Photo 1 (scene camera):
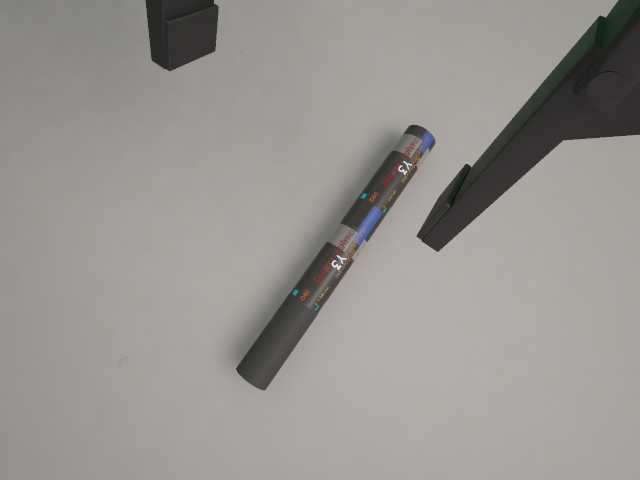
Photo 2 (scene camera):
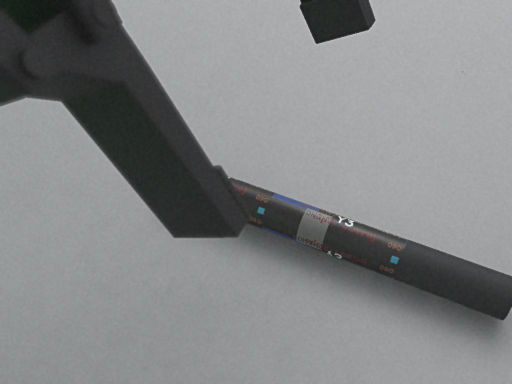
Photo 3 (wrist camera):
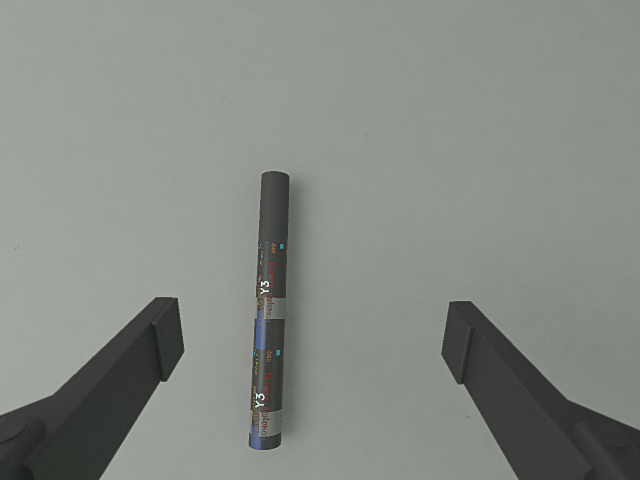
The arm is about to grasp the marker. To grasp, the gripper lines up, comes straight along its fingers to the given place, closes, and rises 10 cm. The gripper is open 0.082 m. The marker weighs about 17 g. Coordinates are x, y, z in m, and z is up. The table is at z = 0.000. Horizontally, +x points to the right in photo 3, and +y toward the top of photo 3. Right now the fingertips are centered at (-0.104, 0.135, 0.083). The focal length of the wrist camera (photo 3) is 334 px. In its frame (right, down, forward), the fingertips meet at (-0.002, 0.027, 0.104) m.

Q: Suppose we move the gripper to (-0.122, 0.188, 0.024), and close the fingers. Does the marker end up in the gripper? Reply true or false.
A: false

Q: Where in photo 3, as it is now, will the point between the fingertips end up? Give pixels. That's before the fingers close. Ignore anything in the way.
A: (278, 213)
